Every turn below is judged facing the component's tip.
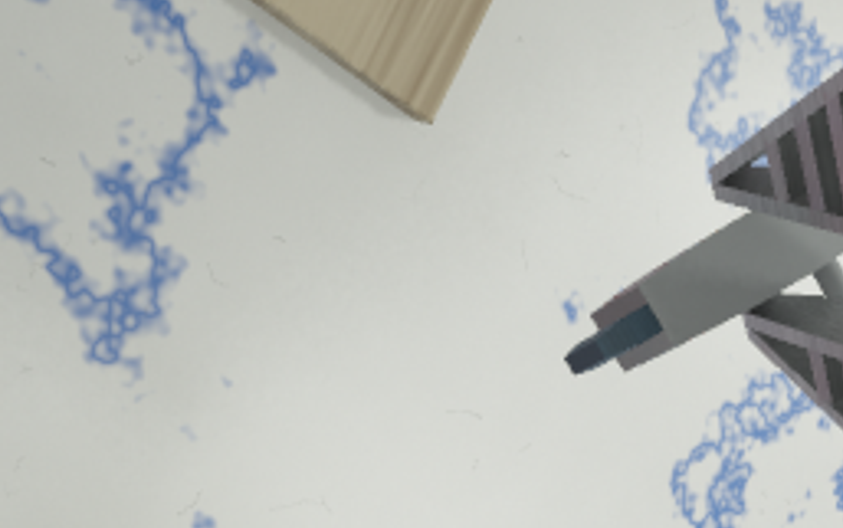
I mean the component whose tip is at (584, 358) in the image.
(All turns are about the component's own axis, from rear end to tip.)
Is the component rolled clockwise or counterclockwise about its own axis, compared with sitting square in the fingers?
Counterclockwise
